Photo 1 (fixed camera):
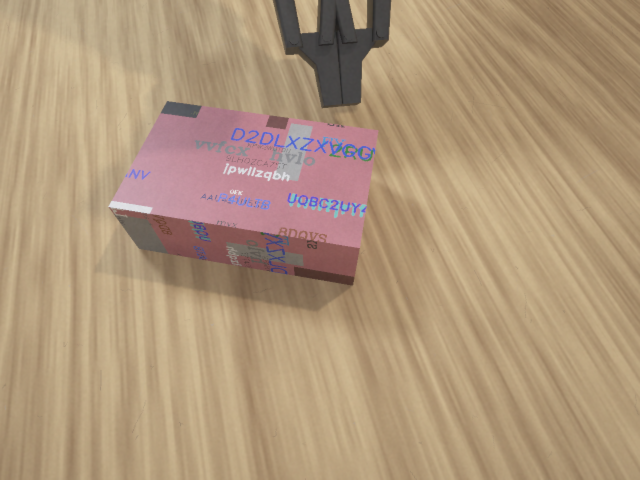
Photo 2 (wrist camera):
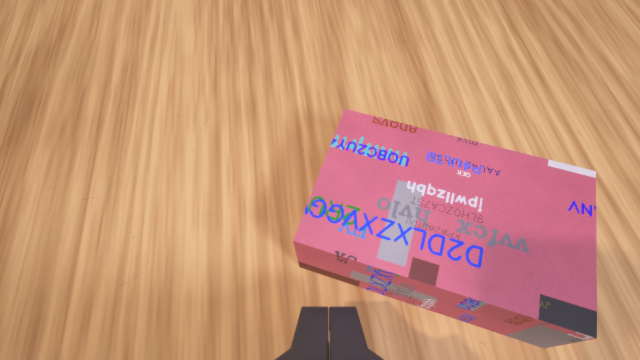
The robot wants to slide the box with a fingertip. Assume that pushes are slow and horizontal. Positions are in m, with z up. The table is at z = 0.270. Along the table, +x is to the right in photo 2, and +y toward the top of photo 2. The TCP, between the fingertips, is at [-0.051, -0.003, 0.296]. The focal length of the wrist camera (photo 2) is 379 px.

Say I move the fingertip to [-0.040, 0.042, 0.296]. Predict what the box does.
It slides, and turns clockwise by about 25° (seen from above).
